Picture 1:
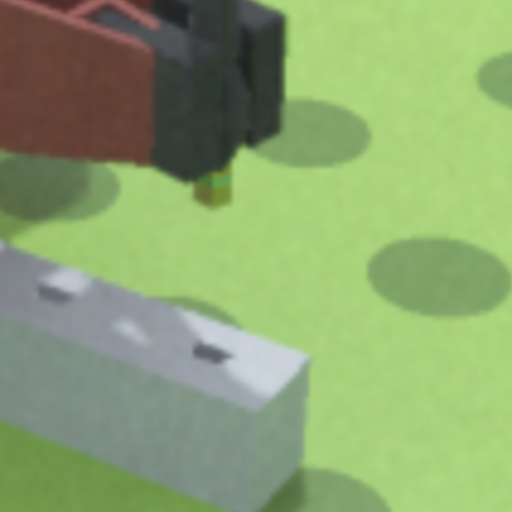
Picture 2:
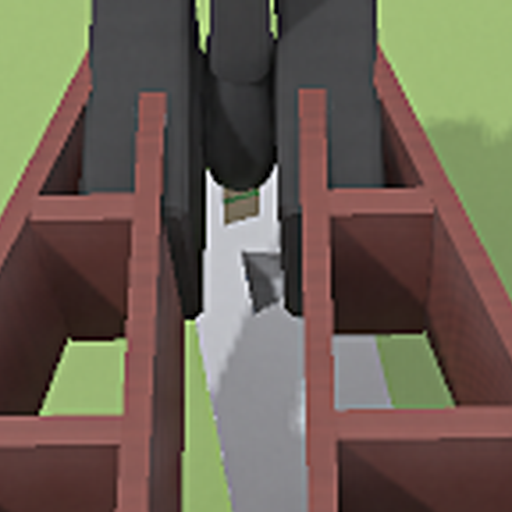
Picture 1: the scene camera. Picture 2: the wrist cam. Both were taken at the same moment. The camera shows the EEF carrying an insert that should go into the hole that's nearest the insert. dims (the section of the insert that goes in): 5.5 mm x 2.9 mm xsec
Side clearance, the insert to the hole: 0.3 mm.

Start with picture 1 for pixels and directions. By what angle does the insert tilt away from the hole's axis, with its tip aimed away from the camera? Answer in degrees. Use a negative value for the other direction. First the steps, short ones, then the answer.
If it were straight, the insert would be seen about 57° from end-on
It's seen about 55° from end-on
Its top leans 57 - 55 = 2° towards the camera, so its tip points away from the camera
So: 2
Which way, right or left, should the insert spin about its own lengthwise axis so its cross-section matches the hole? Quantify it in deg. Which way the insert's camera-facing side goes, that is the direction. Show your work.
Across its tip, its midline runs from [194, 193] to [223, 208]
Matched to the hole, that would run from [192, 195] to [225, 206]
So it's rolled about 12° left
So: right, 12 degrees
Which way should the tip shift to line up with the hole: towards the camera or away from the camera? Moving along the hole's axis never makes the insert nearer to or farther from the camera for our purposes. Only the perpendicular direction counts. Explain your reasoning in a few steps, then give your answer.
Picture 1: tip at [208, 200], hole at [211, 353]
Picture 2: tip at [241, 195], hole at [266, 277]
Let g be the gap along the axis, d the offset away from picture 1's camera, and s the offset to the right in picture 1
s ≈ -1.5 mm
In picture 1 it looks 21.1 mm out along the axis: 0.81 g + 0.58 d = 21.1
In picture 2 it looks -1.4 mm across the axis (right is positive): -0.83 d - 0.56 s = -1.4
Solving: g = 24.1 mm, d = 2.7 mm
So: towards
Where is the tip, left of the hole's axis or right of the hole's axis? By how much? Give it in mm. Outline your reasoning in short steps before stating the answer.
Tip at [208, 200], hole at [211, 353]
Gap along the axis ≈ 24.0 mm
Pushed straight in, it lands at [200, 341]
Its miss has a component of 11.0 px left
Scale that way ≈ 7.12 px/mm
Offset = 11.0 / 7.12 = 1.5 mm
So: left, 1.5 mm
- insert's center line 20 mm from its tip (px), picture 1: [212, 80]
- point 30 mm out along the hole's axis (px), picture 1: [221, 175]
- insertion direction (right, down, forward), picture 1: [0.01, 0.87, 0.50]
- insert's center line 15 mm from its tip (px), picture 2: [240, 107]
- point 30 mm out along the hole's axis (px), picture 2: [251, 129]
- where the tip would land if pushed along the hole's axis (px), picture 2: [254, 308]
